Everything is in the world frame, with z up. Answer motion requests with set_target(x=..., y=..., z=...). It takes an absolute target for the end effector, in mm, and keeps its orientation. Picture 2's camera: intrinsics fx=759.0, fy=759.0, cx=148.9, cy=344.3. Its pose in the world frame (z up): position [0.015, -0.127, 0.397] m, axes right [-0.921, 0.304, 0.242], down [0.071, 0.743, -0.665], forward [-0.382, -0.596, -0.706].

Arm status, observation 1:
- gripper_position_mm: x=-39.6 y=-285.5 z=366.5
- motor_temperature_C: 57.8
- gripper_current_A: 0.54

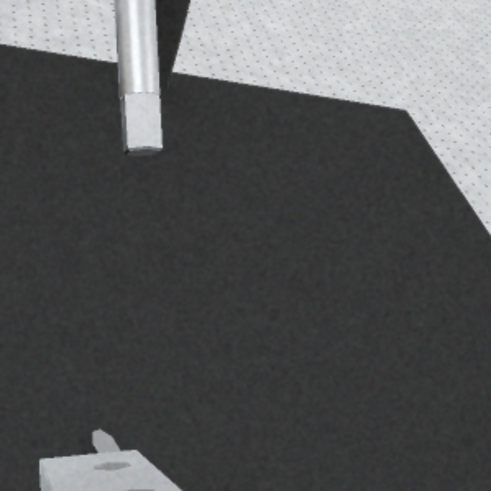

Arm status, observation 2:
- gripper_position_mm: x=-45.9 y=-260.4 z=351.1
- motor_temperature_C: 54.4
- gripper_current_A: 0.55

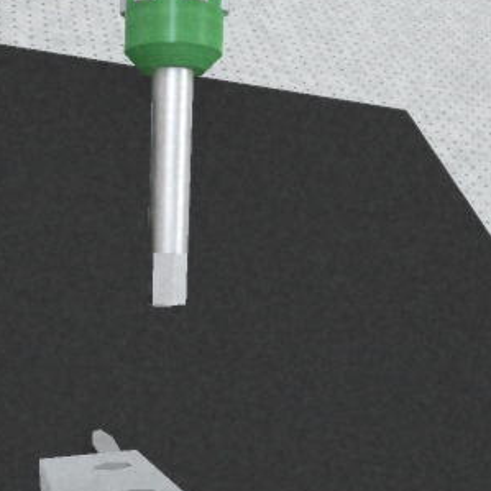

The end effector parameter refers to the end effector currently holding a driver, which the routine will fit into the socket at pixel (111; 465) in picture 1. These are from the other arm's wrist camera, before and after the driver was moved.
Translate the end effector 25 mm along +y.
set_target(x=-45.9, y=-235.4, z=351.1)
